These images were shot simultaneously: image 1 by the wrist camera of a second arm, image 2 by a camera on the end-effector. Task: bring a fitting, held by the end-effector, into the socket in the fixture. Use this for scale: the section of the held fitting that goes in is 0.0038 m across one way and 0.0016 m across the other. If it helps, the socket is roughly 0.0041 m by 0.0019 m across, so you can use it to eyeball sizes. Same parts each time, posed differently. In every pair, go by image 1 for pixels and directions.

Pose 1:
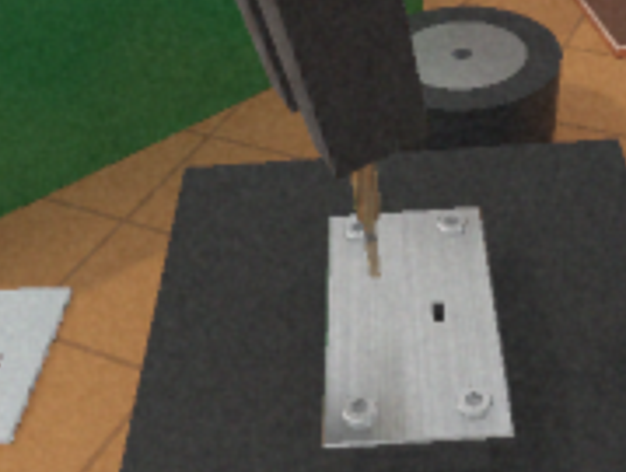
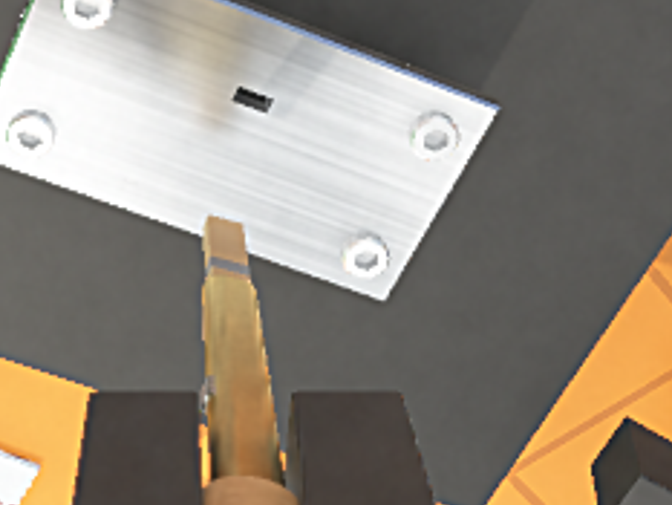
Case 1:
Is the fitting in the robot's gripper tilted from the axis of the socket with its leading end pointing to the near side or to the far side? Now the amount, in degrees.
0°
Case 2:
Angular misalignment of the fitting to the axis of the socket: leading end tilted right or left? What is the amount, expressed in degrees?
0°
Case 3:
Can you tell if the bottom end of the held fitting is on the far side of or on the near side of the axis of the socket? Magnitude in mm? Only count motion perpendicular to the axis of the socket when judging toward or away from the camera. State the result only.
0 mm
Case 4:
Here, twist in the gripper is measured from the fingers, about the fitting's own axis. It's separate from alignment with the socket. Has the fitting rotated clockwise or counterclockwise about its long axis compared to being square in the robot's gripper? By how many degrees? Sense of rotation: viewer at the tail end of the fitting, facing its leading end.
Clockwise, 17°
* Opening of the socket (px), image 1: [438, 311]
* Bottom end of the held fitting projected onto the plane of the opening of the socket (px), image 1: [379, 316]
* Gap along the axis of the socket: 10 mm

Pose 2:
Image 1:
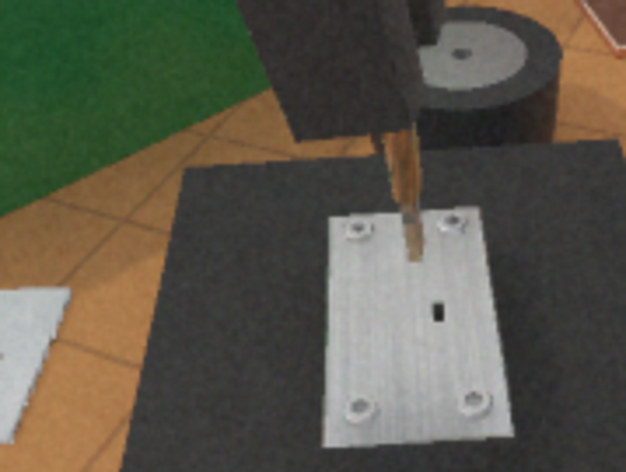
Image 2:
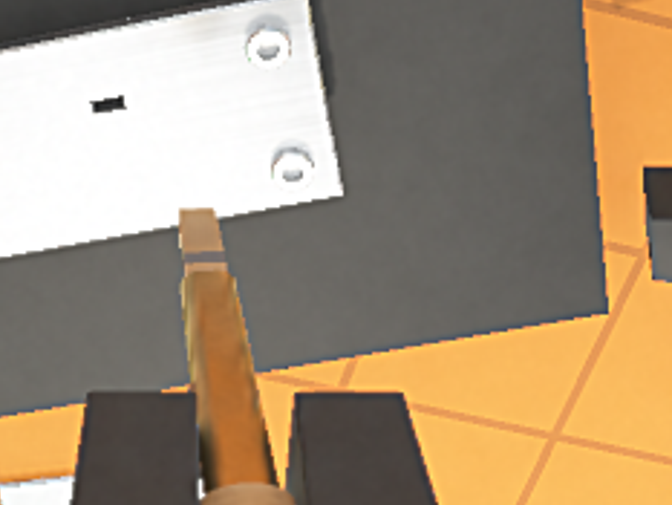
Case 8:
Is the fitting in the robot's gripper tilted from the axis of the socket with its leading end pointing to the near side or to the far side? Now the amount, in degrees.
Far side, 3°
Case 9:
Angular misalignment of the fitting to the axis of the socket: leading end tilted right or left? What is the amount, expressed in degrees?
Right, 4°
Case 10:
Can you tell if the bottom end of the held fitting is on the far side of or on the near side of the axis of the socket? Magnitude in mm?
Near side, 9 mm
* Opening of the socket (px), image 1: [438, 311]
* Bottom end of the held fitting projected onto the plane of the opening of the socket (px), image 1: [422, 355]
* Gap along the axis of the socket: 21 mm

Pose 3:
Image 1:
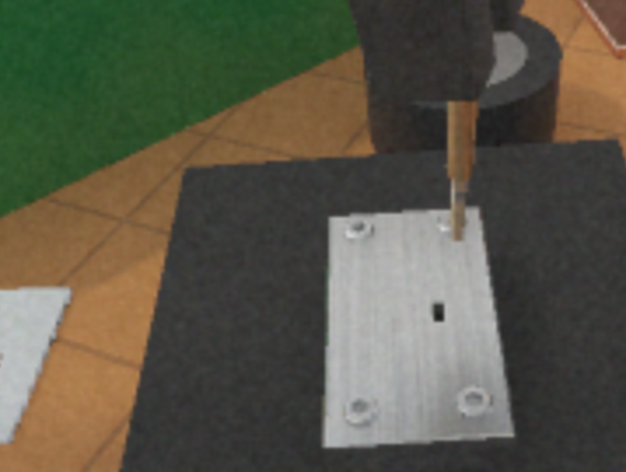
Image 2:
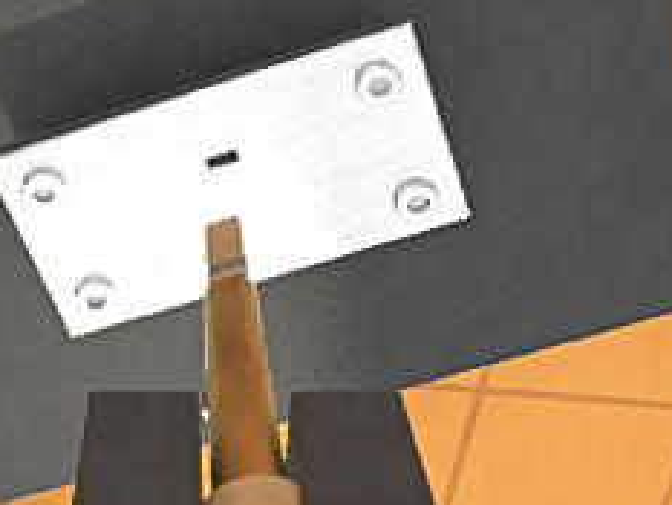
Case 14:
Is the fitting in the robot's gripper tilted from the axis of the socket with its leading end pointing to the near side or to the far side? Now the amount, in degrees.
0°
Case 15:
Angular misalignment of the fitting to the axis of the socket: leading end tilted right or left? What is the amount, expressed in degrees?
Left, 2°
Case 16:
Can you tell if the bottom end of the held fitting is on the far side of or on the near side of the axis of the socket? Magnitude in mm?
0 mm
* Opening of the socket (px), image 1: [438, 311]
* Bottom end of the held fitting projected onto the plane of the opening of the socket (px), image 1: [456, 310]
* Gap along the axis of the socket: 16 mm

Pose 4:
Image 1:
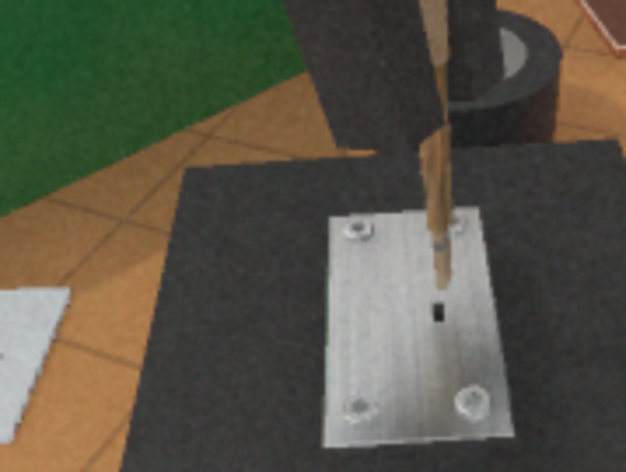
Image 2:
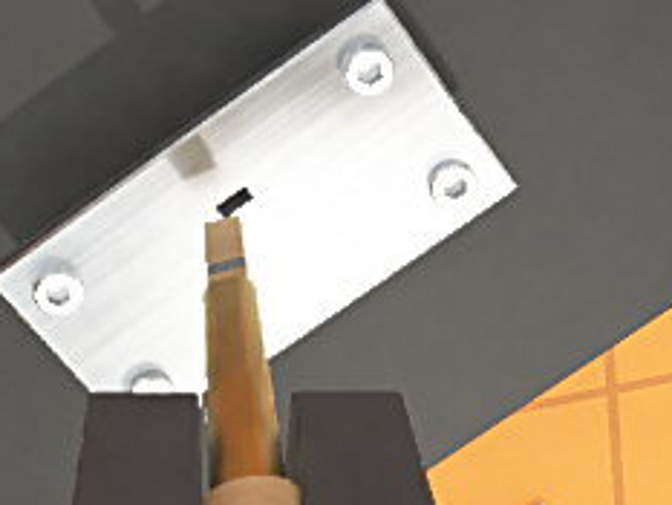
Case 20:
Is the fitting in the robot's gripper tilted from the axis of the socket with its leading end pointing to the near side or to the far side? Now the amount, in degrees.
Near side, 7°
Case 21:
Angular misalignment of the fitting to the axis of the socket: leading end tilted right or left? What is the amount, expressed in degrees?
Right, 2°
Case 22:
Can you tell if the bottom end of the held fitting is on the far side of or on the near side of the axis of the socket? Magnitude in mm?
Far side, 2 mm
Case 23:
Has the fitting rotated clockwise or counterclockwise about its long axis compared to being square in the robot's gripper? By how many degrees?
Counterclockwise, 17°
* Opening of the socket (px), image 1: [438, 311]
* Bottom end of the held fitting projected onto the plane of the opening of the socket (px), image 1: [444, 304]
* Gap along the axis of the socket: 5 mm

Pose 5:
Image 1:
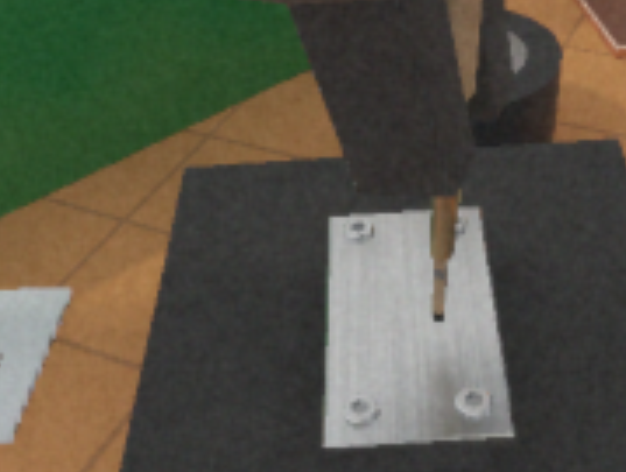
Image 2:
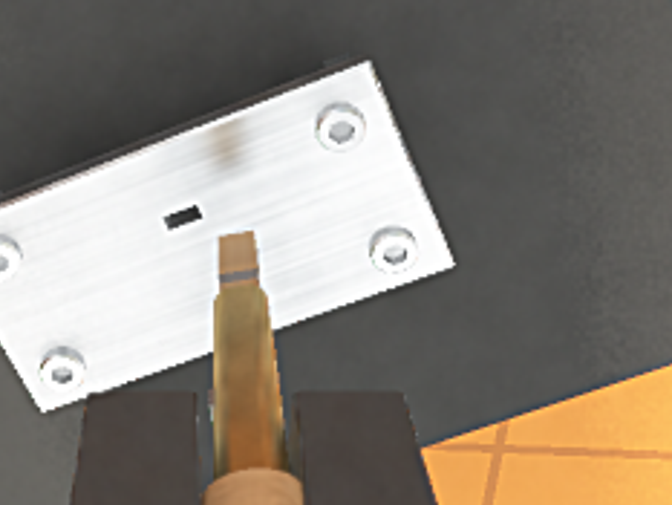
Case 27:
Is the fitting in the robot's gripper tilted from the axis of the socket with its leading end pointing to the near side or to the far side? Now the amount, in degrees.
Near side, 1°
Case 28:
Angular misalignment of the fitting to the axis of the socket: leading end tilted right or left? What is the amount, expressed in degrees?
Left, 4°
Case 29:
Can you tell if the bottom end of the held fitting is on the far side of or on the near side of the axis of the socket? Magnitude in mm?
Near side, 6 mm
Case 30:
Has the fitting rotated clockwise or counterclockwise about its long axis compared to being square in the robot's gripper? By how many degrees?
Counterclockwise, 12°
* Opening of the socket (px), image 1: [438, 311]
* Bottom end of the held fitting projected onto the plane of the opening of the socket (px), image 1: [439, 338]
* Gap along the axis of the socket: 7 mm

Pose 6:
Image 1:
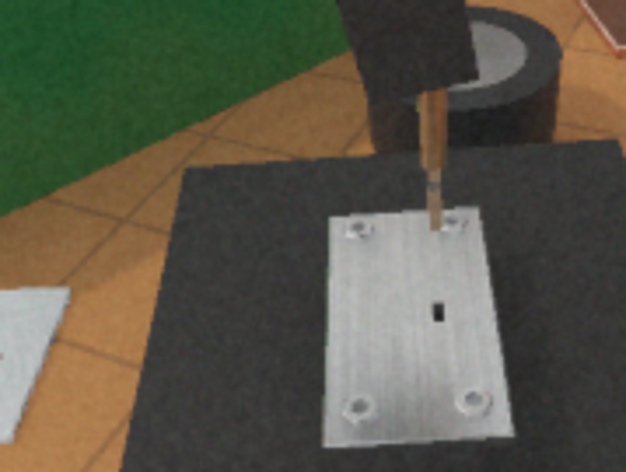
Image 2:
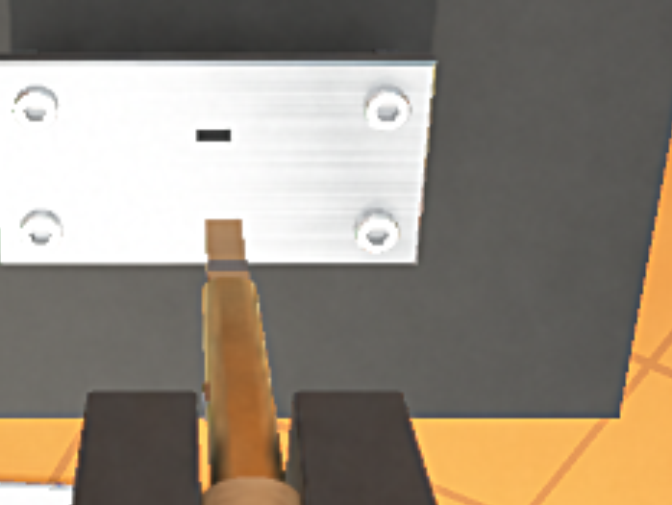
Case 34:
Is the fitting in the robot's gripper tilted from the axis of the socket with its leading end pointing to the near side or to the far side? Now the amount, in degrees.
0°
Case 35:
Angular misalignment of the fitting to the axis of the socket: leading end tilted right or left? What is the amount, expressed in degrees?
0°
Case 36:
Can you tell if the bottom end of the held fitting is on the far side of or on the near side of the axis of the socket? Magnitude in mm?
0 mm
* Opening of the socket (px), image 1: [438, 311]
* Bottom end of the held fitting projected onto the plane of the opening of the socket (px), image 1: [438, 311]
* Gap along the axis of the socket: 19 mm
